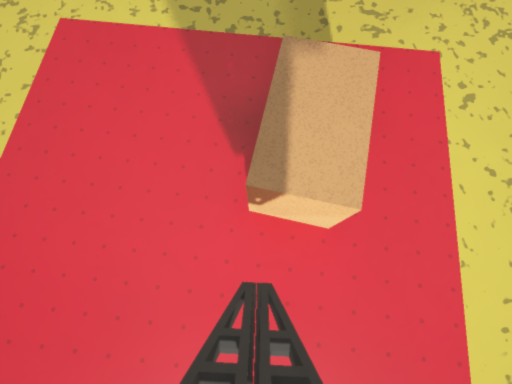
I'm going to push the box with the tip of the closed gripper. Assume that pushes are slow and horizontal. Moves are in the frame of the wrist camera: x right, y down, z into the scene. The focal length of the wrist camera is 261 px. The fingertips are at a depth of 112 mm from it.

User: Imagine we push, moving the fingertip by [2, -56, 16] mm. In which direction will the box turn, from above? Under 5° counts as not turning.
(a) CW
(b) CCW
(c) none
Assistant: a

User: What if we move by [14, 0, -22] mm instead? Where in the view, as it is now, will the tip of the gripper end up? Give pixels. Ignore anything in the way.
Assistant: [297, 309]

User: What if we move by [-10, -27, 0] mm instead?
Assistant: [233, 222]
